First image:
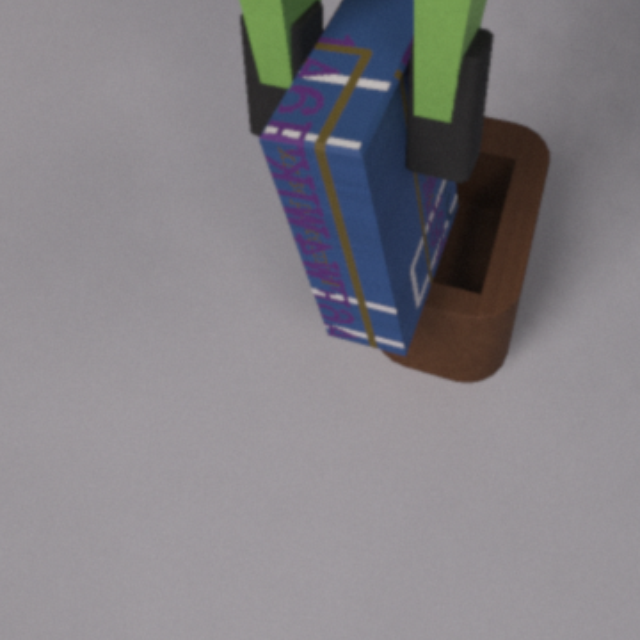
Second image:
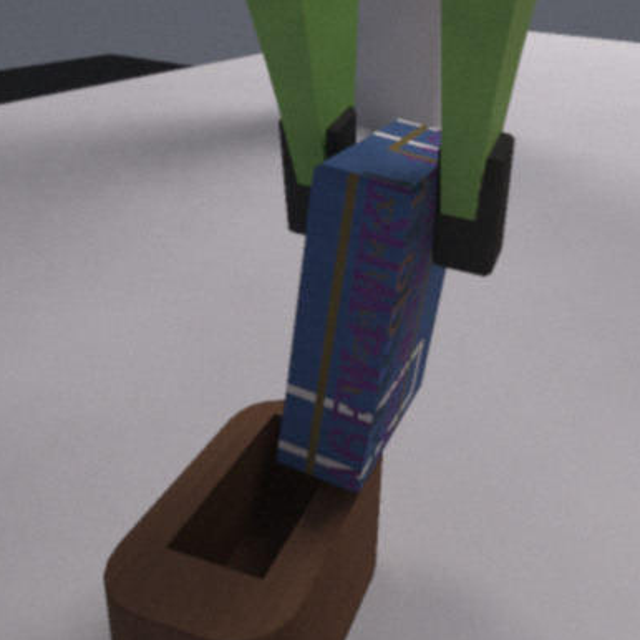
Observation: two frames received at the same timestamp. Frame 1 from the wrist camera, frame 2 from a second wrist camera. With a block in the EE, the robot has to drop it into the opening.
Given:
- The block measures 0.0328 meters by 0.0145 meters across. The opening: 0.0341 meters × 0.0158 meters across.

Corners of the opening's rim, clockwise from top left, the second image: (274, 413), (352, 433), (263, 579), (165, 547)
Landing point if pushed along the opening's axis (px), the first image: (397, 275)
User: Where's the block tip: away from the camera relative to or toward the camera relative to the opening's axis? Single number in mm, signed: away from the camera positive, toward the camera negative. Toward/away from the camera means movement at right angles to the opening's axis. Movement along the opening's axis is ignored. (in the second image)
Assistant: +13.0
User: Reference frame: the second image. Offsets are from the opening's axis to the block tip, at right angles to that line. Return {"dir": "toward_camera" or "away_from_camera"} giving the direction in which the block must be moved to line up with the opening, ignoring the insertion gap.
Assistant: {"dir": "toward_camera"}
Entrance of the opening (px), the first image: (461, 212)
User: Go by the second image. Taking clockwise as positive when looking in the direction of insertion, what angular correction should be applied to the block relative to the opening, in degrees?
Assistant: -2°
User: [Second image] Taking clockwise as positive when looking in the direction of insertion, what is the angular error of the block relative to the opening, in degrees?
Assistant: 2°
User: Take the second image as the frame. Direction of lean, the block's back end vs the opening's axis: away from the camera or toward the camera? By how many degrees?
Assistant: Toward, 2°
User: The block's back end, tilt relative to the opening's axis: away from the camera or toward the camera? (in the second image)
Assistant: Toward
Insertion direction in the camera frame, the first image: [0.03, 0.68, 0.74]
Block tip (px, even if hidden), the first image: (396, 269)
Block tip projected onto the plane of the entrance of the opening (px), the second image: (355, 431)
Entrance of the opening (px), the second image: (269, 484)
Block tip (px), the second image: (355, 422)
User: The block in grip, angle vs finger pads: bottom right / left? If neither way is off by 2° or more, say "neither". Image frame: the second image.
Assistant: Left
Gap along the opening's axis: 2.1 mm
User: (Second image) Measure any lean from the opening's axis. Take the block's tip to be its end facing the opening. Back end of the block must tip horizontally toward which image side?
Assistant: Left
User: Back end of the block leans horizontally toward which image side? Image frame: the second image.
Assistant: Right
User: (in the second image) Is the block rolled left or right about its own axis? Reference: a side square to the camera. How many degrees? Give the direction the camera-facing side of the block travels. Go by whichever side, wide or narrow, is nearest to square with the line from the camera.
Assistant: Left, 16°
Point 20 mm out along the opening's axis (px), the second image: (268, 380)
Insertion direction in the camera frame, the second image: [-0.06, 0.93, 0.37]
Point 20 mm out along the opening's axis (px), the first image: (467, 147)
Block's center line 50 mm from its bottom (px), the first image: (356, 71)
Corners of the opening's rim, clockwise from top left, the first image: (444, 143), (516, 159), (481, 294), (399, 273)
